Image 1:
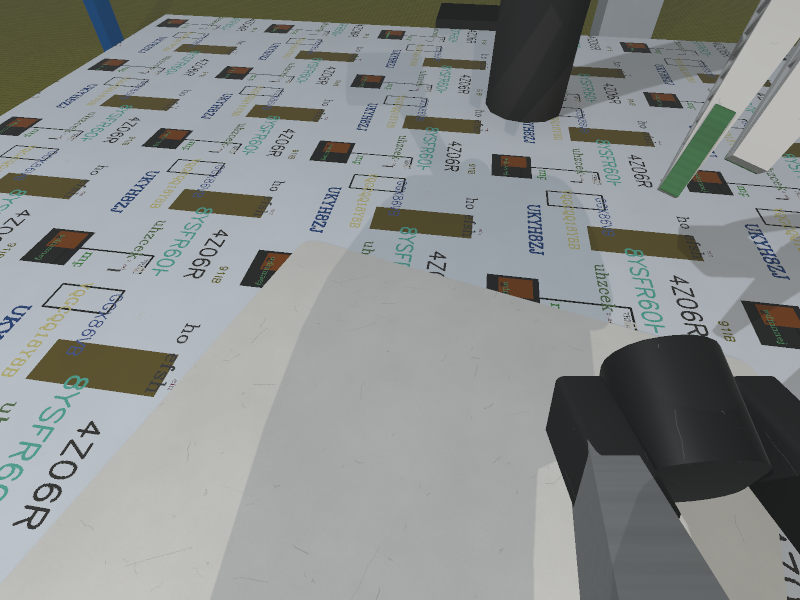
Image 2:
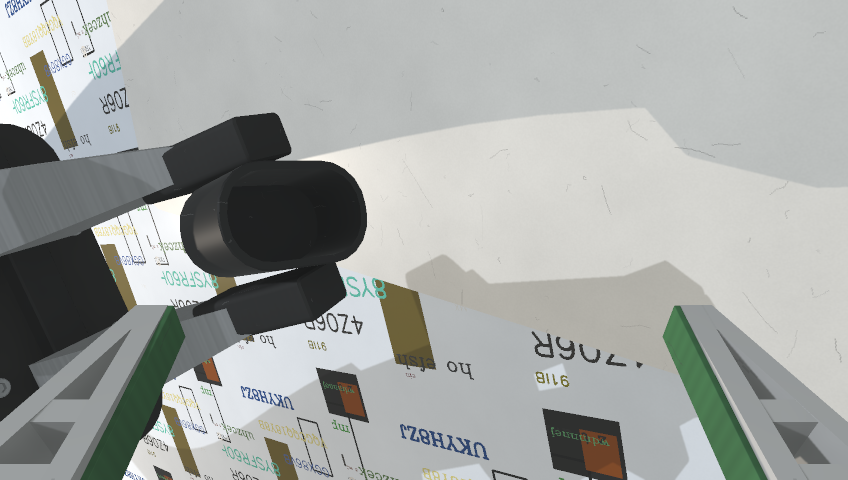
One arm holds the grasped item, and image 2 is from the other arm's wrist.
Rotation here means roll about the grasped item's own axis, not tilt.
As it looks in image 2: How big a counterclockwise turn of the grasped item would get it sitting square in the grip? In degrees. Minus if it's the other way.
15

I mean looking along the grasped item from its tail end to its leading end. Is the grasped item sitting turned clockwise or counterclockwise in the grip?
Counterclockwise
